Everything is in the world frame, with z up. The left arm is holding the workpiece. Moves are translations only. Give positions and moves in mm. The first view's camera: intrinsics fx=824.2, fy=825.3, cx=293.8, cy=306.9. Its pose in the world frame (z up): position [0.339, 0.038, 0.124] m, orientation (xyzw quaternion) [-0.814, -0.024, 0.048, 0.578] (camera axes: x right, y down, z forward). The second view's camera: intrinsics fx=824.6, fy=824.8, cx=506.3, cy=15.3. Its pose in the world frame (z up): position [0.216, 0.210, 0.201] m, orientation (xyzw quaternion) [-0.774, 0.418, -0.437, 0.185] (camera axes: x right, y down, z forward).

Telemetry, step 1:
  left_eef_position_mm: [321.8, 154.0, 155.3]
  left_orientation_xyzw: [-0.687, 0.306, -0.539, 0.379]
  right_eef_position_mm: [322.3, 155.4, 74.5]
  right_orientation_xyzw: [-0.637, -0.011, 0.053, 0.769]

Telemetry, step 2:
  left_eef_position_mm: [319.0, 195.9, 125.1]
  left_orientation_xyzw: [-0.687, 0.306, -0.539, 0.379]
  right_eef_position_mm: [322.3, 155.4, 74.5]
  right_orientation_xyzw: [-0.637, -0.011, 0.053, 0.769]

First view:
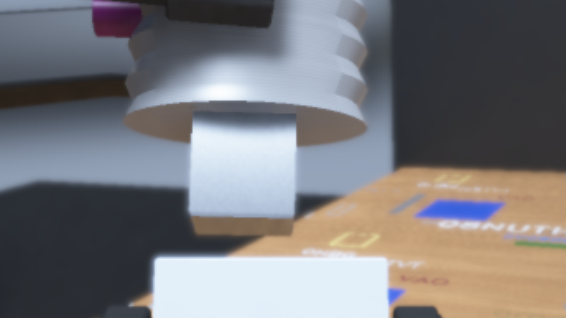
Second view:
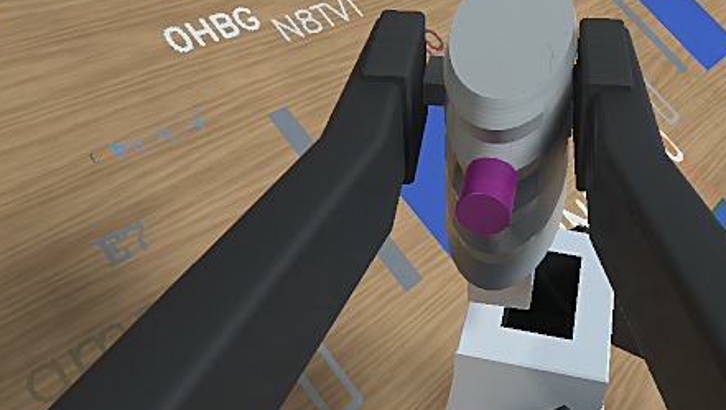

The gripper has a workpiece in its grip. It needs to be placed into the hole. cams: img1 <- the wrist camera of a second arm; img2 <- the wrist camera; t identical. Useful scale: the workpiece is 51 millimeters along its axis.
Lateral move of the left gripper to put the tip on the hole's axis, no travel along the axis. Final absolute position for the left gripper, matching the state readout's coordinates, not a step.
[325.1, 190.2, 128.2]
